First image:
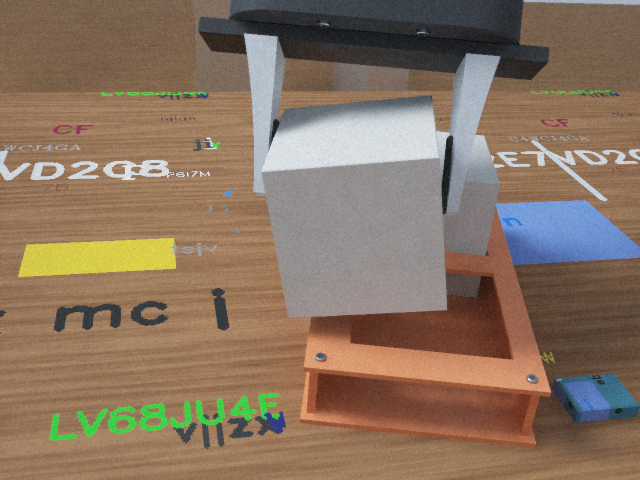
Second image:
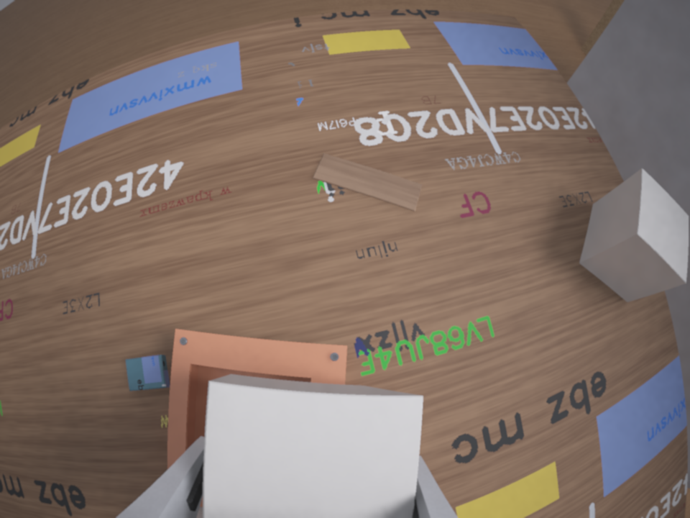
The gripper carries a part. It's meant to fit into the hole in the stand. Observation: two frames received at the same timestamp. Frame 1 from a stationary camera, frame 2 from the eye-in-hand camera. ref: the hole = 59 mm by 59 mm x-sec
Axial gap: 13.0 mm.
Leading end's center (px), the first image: [369, 271]
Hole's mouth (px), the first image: [427, 305]
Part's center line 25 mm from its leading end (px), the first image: [362, 214]
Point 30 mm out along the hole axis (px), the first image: [438, 239]
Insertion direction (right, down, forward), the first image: [-0.07, 0.87, 0.49]
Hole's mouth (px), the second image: [244, 432]
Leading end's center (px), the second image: [293, 445]
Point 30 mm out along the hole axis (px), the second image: [225, 447]
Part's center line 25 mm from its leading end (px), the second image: [300, 462]
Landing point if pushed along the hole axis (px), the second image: [296, 439]
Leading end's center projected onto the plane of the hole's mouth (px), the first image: [365, 299]
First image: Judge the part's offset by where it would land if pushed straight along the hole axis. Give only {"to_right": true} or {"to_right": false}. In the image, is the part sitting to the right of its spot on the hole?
{"to_right": false}
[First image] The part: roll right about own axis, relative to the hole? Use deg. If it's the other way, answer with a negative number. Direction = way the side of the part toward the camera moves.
-1
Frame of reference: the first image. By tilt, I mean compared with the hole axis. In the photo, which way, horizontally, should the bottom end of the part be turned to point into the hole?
Left
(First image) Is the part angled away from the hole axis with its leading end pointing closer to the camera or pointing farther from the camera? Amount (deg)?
2° farther
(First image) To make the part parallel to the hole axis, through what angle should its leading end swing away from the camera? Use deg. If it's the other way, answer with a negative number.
-2
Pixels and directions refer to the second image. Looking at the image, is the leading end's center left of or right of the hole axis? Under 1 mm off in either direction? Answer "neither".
Right
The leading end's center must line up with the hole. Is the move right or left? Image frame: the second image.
Left
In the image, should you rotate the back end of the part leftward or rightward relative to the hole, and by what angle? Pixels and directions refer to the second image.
Leftward, 11°
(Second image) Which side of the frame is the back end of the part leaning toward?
Right
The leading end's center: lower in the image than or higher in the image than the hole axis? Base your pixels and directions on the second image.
Lower
